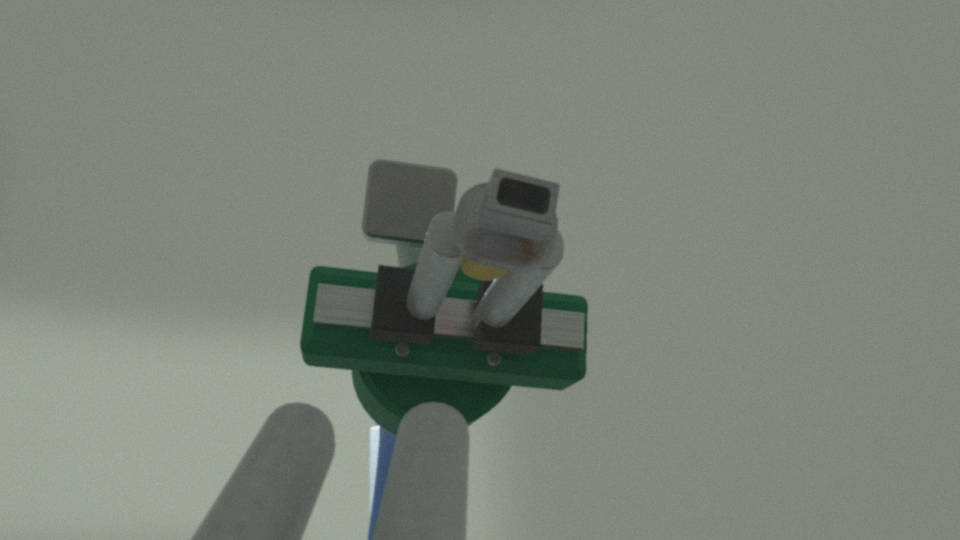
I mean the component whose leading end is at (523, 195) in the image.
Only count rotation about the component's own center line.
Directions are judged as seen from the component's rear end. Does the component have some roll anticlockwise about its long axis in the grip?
yes
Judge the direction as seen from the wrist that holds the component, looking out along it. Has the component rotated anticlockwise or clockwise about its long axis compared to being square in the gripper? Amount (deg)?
6° anticlockwise
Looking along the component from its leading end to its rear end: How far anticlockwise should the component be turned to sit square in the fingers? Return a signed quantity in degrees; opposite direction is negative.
6
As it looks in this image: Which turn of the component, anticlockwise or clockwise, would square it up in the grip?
anticlockwise
